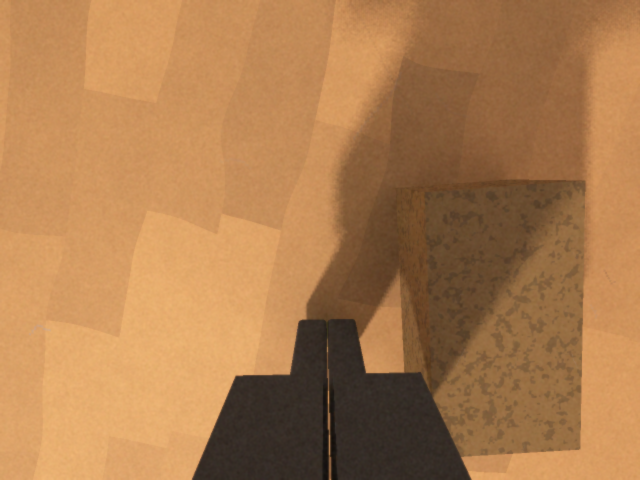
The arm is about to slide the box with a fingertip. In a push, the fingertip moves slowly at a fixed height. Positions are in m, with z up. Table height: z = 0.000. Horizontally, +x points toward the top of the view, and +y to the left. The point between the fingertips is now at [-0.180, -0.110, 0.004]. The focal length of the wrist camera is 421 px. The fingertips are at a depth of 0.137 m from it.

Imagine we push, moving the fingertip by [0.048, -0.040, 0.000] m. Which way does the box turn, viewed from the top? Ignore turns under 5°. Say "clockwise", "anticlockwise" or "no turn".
clockwise

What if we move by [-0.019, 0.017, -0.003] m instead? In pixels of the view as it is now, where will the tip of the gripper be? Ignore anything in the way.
[277, 387]

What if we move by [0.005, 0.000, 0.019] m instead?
[327, 344]

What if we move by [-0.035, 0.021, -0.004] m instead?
[265, 428]
